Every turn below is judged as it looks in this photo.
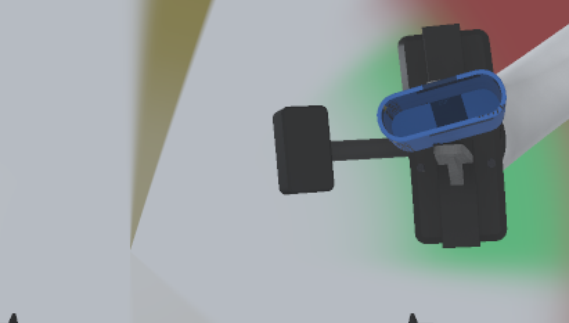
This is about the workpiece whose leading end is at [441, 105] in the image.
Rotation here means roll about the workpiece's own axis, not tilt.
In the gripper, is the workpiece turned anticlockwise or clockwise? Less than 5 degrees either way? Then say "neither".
anticlockwise
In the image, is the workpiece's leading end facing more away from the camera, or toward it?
toward
